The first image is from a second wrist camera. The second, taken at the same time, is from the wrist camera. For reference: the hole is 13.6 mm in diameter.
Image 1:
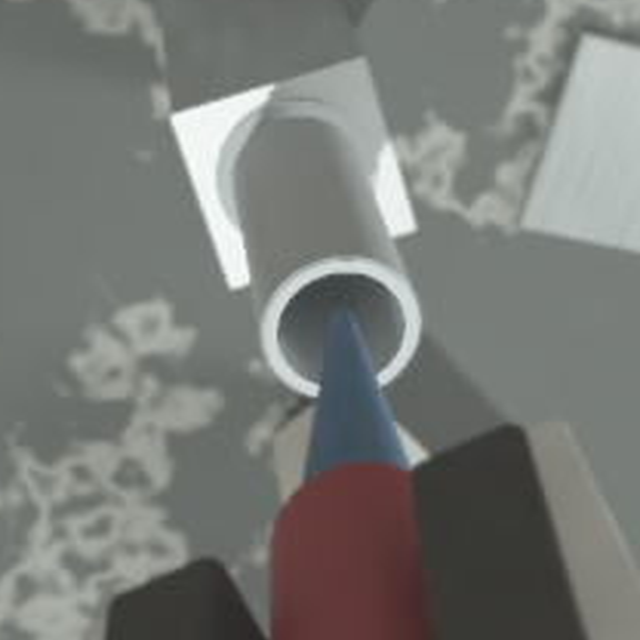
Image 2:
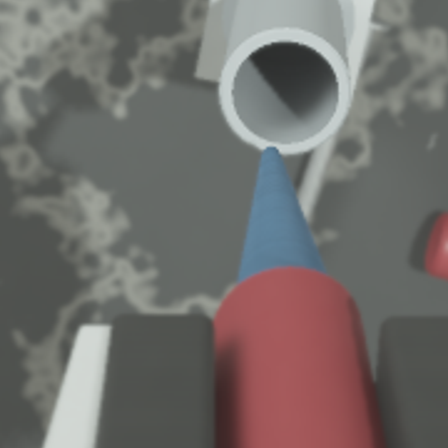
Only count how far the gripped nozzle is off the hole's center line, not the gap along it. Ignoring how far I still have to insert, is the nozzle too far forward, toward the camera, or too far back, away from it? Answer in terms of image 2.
It's too far back.

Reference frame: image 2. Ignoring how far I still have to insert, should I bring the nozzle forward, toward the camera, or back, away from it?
I should bring it forward.

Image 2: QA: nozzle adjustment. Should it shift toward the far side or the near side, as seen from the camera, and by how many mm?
Near side, 6 mm

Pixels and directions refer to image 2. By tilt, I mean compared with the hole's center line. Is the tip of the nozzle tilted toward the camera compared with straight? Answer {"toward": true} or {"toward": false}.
{"toward": true}

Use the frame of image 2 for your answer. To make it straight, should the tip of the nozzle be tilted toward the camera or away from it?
The tip should be tilted 4.9° away from the camera.

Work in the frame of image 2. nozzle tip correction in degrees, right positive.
3.6

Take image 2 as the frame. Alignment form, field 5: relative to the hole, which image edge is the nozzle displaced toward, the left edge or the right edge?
Left edge

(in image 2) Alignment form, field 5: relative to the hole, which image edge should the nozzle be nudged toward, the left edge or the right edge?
Right edge

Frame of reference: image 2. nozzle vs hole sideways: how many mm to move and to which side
1 mm, right
